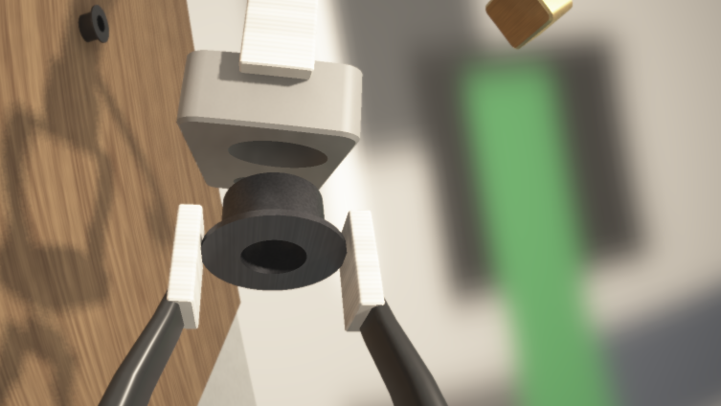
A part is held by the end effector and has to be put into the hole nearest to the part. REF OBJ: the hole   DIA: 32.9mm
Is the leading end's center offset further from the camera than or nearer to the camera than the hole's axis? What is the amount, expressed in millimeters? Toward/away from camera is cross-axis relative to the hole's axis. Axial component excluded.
0.1 mm nearer
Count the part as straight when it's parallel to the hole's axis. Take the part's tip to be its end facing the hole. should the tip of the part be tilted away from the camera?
no
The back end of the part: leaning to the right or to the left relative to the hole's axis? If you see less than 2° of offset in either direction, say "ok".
right
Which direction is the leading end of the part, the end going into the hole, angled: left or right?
left
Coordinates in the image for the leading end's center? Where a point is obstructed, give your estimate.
(272, 205)
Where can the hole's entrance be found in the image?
(277, 155)
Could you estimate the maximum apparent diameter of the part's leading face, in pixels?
100
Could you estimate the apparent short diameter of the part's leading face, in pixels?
61
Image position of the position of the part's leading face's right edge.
(322, 206)
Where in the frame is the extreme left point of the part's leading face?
(222, 204)
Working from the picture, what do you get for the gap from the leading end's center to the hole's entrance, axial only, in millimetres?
16.5
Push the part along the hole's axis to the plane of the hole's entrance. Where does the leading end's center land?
(277, 155)
